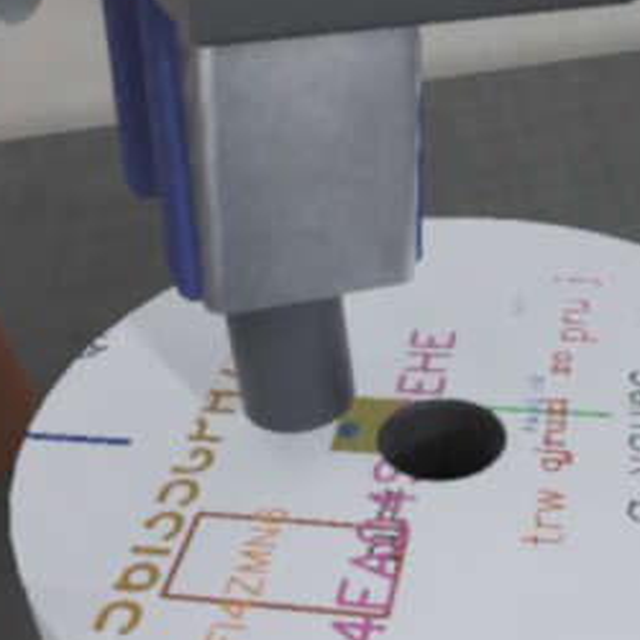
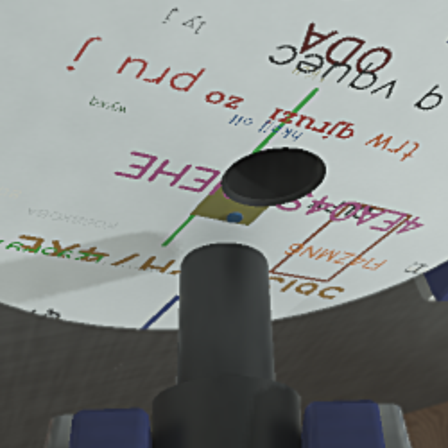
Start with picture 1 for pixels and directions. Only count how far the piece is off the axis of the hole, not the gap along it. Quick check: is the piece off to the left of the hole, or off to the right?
It's off to the left.

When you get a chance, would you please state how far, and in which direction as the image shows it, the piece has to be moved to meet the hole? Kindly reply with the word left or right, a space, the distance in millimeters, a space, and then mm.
right 13.4 mm

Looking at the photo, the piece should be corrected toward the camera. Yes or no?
Yes

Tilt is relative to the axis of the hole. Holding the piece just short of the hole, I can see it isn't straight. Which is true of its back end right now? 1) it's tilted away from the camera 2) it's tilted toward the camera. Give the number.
1

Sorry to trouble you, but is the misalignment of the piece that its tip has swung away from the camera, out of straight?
No

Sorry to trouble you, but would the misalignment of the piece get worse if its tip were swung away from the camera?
No
